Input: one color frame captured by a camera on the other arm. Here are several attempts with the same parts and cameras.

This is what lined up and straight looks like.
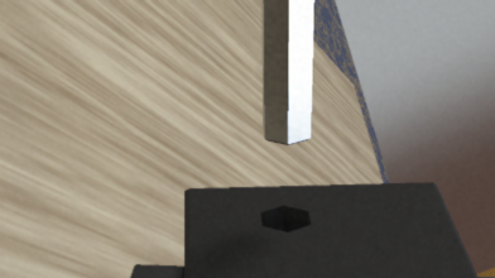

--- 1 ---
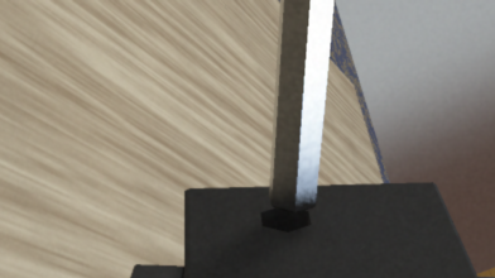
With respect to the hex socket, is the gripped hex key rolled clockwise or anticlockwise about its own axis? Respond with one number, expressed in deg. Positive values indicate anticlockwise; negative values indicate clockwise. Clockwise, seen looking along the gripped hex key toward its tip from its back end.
2

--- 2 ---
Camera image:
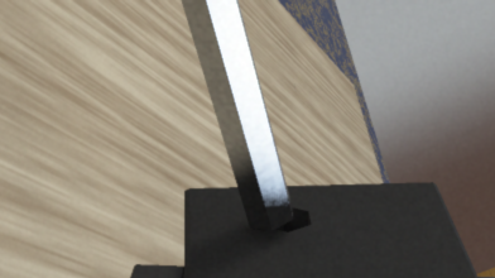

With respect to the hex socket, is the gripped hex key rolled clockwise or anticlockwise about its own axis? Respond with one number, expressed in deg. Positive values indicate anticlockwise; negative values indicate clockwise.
-2
